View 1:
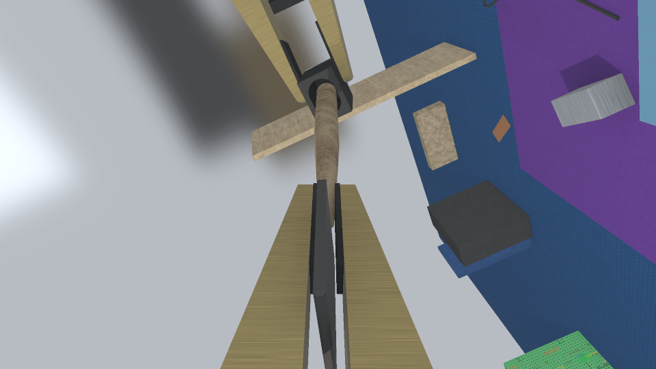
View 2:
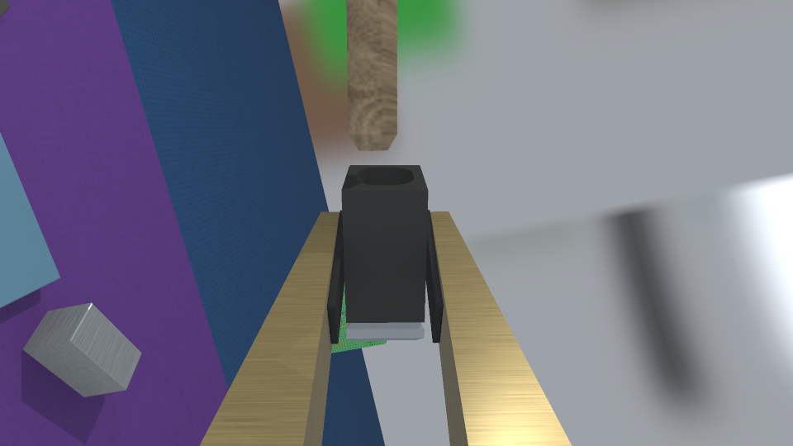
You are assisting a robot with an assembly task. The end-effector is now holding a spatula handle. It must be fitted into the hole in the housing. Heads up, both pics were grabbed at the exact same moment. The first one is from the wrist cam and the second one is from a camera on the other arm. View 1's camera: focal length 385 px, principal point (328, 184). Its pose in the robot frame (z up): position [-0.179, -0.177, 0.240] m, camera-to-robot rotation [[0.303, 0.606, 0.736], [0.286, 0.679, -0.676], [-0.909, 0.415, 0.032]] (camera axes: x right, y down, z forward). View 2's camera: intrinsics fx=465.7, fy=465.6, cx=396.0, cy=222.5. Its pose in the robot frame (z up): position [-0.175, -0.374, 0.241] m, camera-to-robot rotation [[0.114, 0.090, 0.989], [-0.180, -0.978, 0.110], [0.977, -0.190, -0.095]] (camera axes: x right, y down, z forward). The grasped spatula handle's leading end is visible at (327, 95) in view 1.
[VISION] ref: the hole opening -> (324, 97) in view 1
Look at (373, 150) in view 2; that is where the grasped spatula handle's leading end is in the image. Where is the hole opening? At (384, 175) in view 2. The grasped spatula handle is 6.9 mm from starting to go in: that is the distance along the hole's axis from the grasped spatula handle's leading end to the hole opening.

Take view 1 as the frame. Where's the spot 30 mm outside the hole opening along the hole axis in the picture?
(319, 112)
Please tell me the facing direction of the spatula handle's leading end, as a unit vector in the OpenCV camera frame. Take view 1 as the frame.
[0.00, -0.56, 0.83]
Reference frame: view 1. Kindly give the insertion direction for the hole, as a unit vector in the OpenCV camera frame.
[0.07, -0.44, 0.90]
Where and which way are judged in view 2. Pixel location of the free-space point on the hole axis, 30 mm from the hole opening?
(384, 52)
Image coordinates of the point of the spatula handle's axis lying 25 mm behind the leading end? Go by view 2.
(372, 45)
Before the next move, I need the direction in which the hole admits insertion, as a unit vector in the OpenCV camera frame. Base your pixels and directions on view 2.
[0.00, 0.94, 0.33]
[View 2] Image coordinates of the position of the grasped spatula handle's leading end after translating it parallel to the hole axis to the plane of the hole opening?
(373, 177)
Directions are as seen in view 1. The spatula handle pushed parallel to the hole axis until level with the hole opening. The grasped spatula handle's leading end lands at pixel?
(327, 92)
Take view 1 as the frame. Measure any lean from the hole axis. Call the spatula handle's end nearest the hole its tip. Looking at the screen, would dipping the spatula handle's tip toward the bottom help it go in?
Yes
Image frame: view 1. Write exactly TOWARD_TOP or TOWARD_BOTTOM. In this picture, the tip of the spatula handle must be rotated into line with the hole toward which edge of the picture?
TOWARD_BOTTOM
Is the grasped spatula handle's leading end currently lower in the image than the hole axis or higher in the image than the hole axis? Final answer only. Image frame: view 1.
higher
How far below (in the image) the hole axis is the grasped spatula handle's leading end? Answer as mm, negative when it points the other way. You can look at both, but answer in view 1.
-3
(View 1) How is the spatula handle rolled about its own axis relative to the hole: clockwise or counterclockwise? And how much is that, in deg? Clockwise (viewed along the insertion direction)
clockwise, 22°
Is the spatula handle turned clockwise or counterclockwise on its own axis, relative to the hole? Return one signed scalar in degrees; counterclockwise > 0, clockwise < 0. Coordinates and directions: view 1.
-22
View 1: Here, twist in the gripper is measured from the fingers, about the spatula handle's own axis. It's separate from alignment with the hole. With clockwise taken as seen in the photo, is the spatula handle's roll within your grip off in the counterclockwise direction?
Yes
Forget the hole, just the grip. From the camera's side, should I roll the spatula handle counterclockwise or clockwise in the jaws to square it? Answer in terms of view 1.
clockwise
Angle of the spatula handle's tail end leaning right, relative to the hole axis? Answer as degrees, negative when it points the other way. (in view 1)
4
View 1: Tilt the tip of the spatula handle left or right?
Right
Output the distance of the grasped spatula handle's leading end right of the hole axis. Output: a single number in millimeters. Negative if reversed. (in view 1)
2
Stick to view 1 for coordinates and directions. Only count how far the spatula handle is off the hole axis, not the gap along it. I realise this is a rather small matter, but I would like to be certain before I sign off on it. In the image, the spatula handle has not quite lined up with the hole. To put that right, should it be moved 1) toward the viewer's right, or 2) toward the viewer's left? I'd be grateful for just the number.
2
